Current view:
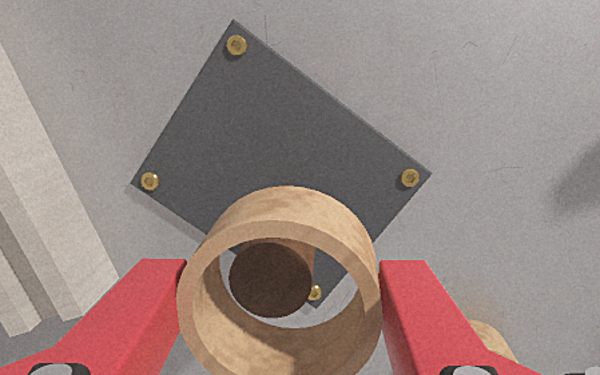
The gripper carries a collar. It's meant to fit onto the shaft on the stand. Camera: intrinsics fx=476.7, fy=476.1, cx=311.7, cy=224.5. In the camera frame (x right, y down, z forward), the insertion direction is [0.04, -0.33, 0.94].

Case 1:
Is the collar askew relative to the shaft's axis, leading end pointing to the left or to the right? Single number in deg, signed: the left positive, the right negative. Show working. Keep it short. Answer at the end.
Leading end at [290, 267]
10 mm back along its center line: [284, 290]
If it were straight, that would be at [285, 288]
The difference has a component of 1.0 px to the left
At about 5.06 px/mm, that's 1.0 / 5.06 = 0.2 mm
Its rear end leans asin(0.2 / 10) = 1° that way, so its leading end points to the right
=> -1
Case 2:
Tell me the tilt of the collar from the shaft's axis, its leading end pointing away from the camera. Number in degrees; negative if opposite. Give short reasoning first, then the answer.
If it were straight, the collar would be seen about 25° from end-on
It's seen about 27° from end-on
Its rear end leans 27 - 25 = 2° further from the camera, so its leading end points nearer to the camera
=> -2
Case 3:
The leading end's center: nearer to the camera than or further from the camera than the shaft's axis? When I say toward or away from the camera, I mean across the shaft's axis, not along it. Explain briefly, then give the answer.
Leading end at [290, 267], shaft at [270, 281]
Gap along the axis ≈ 8.5 mm
Pushed straight on, it lands at [293, 252]
Its miss has a component of 33.5 px nearer to the camera
Scale that way ≈ 3.84 px/mm
Offset = 33.5 / 3.84 = 8.7 mm
=> nearer
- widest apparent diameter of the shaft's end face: 84 px
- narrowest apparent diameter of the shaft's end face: 75 px
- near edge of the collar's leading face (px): [309, 188]
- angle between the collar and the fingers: 4°
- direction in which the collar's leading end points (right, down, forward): [0.07, -0.37, 0.93]
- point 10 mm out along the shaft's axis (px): [264, 301]
